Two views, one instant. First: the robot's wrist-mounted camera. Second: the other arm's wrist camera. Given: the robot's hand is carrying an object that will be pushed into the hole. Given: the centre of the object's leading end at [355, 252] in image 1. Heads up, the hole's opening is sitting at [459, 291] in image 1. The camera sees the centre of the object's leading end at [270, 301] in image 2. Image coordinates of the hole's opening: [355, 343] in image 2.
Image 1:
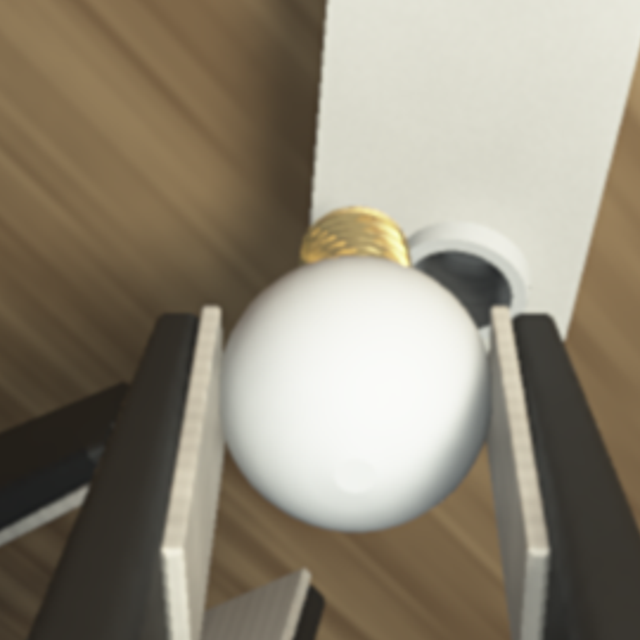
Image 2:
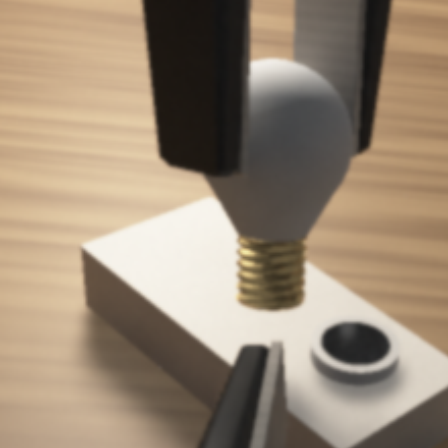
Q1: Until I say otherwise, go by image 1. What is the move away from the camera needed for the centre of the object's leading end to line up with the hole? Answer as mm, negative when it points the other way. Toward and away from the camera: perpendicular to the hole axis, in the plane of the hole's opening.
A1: +9
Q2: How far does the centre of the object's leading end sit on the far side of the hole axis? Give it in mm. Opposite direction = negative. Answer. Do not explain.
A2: -9
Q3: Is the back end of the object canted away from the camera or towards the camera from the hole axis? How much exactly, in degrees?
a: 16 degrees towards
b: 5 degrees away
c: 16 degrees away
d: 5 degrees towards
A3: a
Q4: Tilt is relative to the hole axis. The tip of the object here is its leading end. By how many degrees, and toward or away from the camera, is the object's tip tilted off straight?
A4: 16 degrees, away from the camera.
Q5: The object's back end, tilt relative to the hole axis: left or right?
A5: right
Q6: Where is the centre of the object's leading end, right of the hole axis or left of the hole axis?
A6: left
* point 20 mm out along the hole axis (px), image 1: [427, 417]
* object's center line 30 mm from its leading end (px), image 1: [355, 411]
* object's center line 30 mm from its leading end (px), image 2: [274, 122]
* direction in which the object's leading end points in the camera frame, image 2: [-0.06, 0.94, 0.34]
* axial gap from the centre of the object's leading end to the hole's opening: 8 mm
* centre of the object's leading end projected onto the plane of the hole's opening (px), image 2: [268, 338]
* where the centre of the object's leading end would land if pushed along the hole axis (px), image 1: [371, 204]
